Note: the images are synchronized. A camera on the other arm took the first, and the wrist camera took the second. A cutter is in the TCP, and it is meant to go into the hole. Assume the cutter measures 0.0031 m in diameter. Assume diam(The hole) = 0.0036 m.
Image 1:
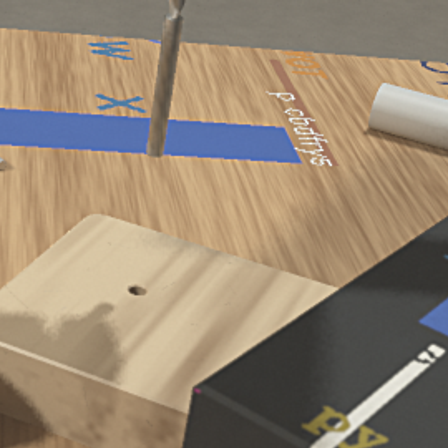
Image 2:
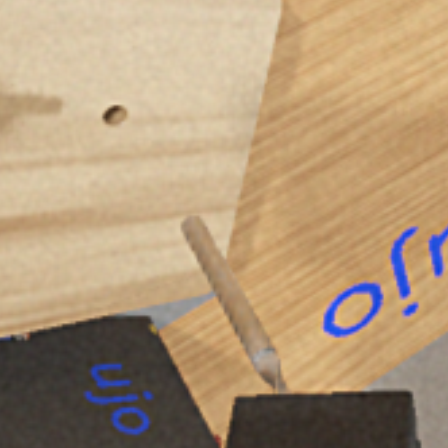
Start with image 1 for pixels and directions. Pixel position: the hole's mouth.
[137, 289]
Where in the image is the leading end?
[154, 154]
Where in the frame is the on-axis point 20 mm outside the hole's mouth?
[149, 194]
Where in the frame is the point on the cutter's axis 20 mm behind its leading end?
[170, 41]
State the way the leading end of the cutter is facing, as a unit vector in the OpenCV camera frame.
[-0.12, 0.73, 0.68]
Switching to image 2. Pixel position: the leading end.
[190, 223]
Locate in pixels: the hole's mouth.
[115, 116]
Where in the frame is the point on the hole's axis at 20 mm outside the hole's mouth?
[164, 193]
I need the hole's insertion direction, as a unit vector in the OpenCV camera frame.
[-0.56, -0.59, 0.58]
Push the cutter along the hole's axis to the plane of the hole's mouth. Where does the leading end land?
[120, 114]
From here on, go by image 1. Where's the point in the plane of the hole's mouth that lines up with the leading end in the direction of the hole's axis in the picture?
[137, 287]
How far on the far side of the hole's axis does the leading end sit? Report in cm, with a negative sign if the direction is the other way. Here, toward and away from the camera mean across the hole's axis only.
+0.08
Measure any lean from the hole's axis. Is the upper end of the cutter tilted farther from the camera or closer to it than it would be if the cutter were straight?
closer
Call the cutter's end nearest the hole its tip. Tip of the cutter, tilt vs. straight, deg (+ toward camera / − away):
-3°
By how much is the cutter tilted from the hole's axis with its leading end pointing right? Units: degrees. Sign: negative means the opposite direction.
-1
